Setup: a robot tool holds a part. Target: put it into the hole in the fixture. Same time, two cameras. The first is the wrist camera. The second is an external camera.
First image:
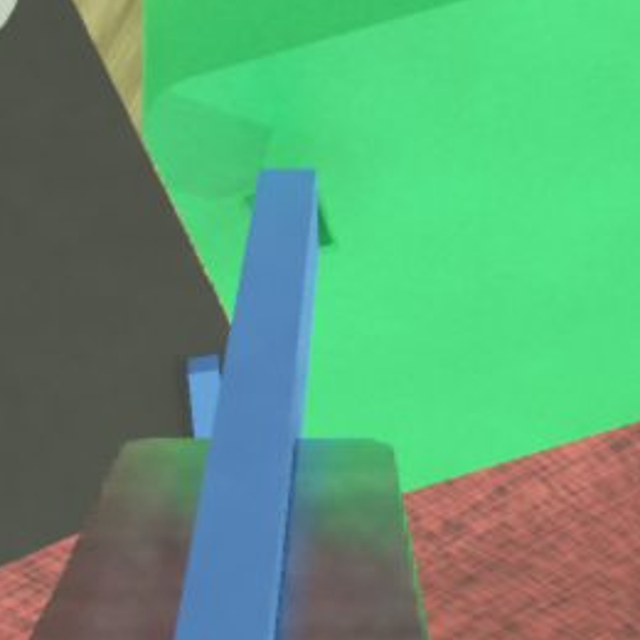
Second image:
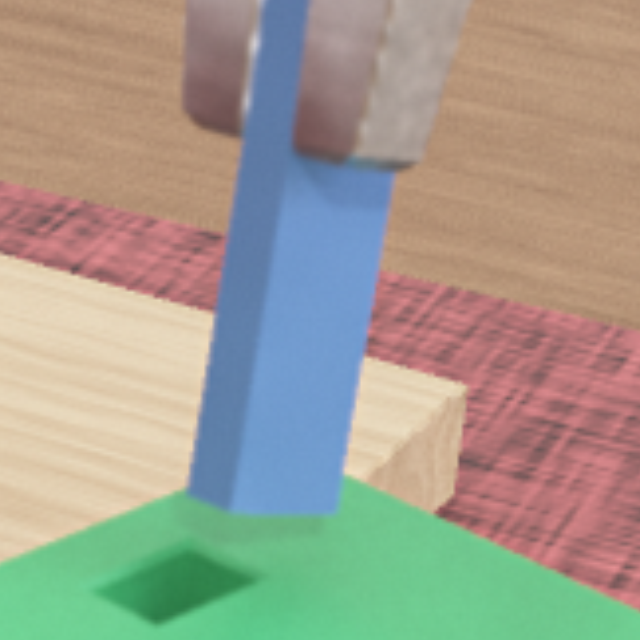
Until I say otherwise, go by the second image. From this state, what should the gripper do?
Swing the part's rear end 3° left and 16° closer to the camera, pivoting on its tip. Roll it 13° counterclockwise, as seen from its rear end. Move the part 4.9 mm left and 4.2 mm closer to the camera. Then push it straight in.
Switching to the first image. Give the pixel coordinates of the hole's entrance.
(290, 224)
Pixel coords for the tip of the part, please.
(289, 212)
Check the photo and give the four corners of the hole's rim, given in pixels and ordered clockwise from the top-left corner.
(243, 200), (309, 181), (334, 248), (272, 266)
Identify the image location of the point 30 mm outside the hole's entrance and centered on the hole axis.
(337, 594)
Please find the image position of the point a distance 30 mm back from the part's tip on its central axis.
(243, 553)
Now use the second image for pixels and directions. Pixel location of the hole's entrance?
(174, 580)
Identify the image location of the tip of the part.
(261, 505)
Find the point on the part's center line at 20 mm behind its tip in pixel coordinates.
(313, 191)
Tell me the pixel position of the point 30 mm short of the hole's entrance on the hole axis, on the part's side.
(219, 130)
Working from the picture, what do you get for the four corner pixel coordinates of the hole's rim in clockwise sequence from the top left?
(87, 585), (192, 541), (261, 575), (156, 621)
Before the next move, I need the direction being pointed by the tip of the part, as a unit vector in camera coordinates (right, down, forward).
[-0.16, 0.96, 0.25]
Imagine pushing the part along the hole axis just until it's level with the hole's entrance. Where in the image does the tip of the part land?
(255, 558)
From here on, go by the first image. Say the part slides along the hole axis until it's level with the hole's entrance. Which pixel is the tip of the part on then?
(284, 176)
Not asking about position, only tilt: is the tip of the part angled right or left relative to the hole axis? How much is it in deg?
Right, 10°
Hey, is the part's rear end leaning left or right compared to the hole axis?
Left
